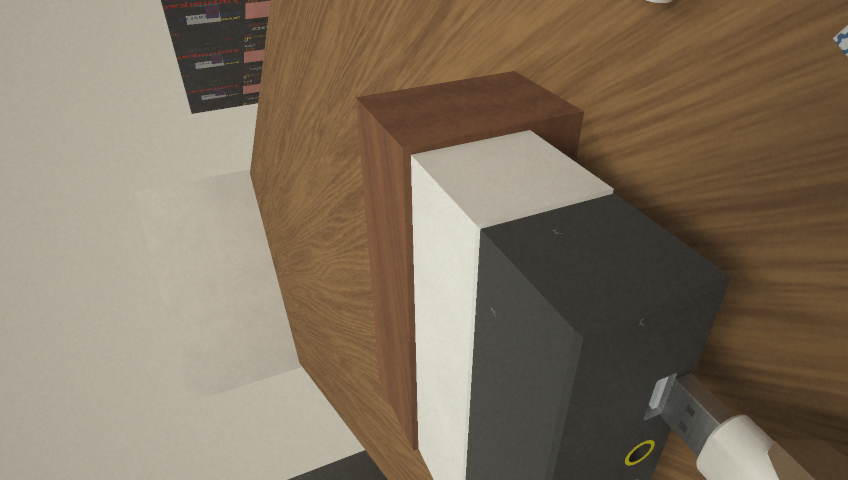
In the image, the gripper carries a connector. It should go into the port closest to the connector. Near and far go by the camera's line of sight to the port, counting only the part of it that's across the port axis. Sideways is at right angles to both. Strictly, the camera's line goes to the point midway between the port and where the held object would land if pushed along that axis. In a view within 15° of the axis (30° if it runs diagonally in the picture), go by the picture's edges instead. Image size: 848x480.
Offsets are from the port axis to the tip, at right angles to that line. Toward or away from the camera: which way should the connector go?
Toward the camera
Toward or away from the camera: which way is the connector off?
Away from the camera
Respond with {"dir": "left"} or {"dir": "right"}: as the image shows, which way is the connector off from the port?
{"dir": "right"}
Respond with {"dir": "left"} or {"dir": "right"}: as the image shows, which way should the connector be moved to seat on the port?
{"dir": "left"}
